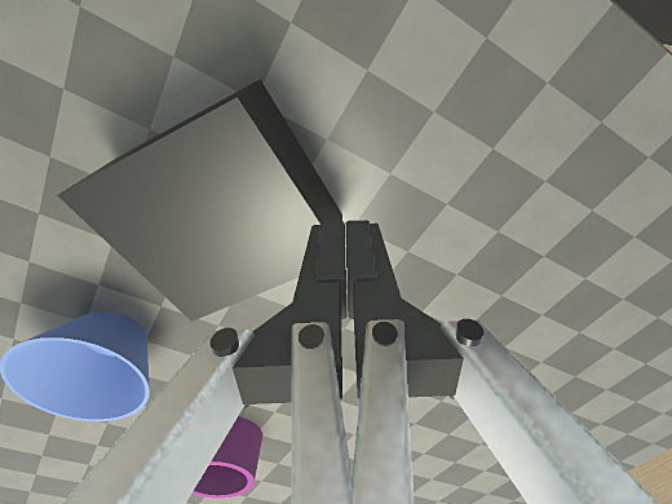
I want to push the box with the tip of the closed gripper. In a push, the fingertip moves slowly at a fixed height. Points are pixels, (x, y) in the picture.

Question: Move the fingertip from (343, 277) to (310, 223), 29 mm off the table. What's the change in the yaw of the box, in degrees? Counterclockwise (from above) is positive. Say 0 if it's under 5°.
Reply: 13
